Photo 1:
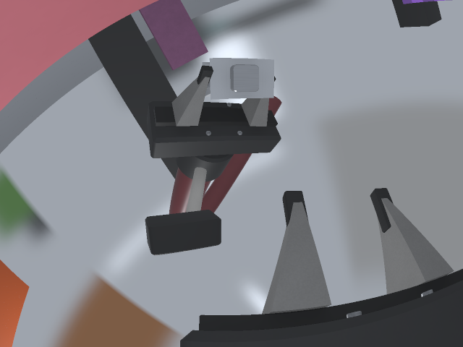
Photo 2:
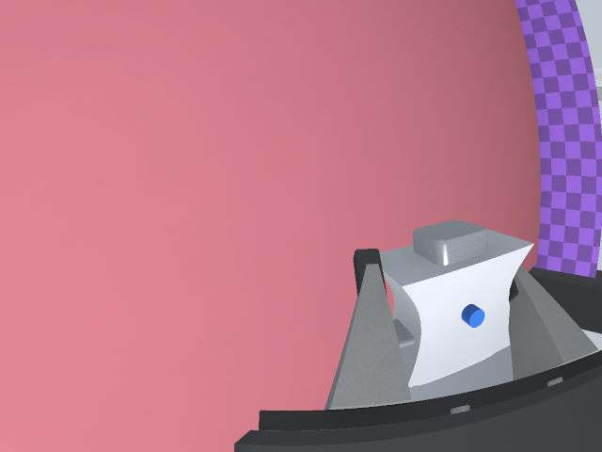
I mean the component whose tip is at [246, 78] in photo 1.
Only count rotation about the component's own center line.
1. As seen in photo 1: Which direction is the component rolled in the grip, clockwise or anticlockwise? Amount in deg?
6 degrees anticlockwise
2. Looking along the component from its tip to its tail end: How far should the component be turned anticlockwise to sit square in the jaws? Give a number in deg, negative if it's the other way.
-6
